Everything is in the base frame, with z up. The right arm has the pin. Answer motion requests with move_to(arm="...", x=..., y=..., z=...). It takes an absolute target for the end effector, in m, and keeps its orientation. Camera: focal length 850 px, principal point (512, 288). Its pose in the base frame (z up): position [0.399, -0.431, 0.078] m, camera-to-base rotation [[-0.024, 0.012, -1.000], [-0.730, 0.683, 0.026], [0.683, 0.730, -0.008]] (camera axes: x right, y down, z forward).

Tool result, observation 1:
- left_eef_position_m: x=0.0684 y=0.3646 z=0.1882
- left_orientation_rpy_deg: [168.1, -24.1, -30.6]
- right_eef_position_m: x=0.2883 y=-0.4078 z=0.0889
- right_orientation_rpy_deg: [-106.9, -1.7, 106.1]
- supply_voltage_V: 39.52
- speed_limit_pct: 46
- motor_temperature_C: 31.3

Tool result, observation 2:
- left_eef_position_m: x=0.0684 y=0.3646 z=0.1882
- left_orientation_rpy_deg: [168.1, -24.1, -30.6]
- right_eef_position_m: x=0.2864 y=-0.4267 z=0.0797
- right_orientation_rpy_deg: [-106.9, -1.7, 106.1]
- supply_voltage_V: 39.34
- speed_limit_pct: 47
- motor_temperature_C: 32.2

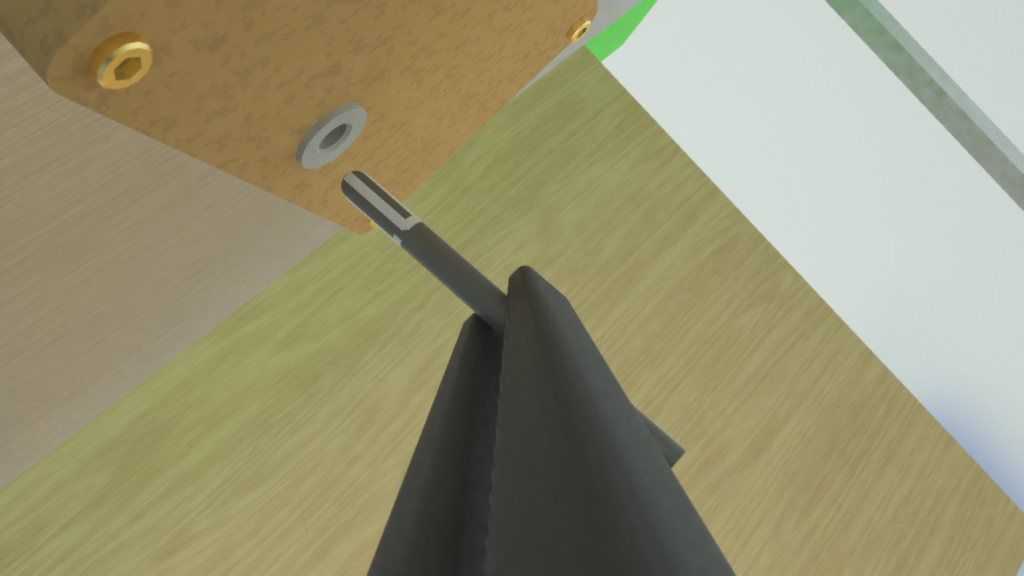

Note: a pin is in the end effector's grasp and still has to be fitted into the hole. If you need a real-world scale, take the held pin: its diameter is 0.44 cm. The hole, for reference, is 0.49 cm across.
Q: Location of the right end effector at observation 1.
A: x=0.2883 y=-0.4078 z=0.0889
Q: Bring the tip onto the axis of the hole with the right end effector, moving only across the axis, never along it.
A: move_to(arm="right", x=0.2870, y=-0.4291, z=0.0796)
